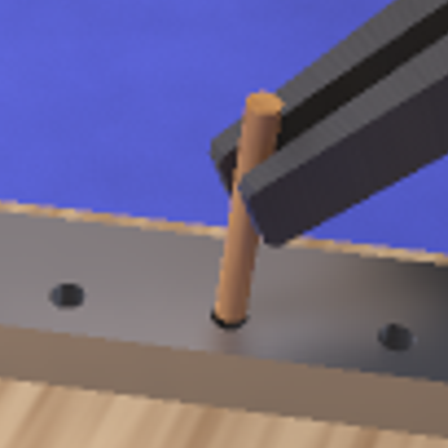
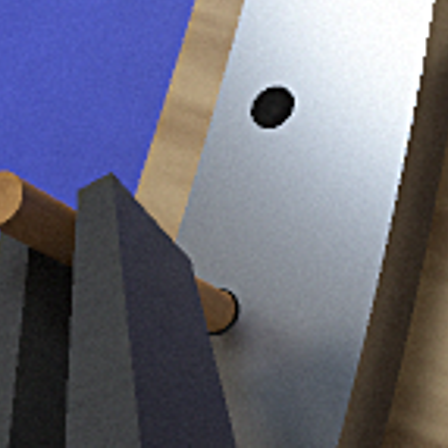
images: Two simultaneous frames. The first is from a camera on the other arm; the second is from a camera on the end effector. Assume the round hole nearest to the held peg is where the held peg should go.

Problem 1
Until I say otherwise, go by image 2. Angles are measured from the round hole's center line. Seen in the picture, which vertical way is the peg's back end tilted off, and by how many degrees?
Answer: Down, 2°

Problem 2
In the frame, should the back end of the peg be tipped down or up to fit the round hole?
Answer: up
